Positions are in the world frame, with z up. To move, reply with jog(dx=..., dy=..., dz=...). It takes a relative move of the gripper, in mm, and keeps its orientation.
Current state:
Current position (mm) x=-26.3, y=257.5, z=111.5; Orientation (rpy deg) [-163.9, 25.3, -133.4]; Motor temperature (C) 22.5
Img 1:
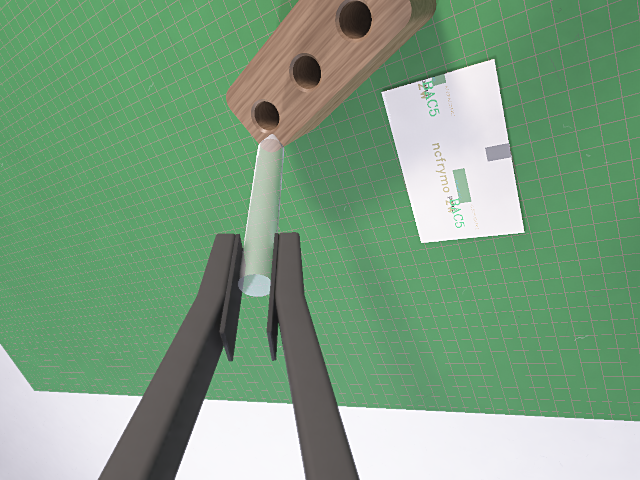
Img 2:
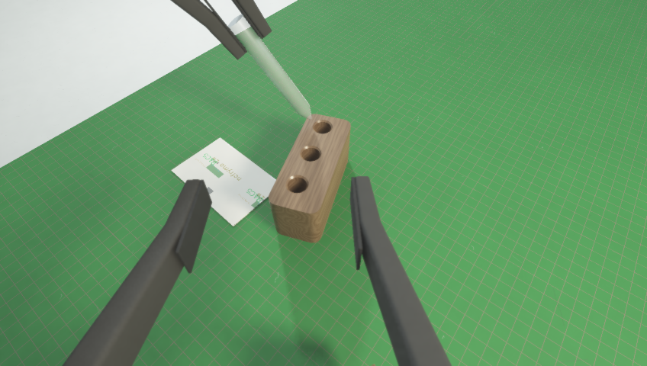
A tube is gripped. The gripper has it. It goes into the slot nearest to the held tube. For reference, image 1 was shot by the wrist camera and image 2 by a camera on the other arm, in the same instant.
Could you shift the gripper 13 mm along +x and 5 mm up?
jog(dx=13.0, dy=0.0, dz=5.0)
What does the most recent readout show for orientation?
[-163.9, 25.3, -133.4]
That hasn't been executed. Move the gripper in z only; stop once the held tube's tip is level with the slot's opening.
jog(dx=0.0, dy=0.0, dz=-6.6)
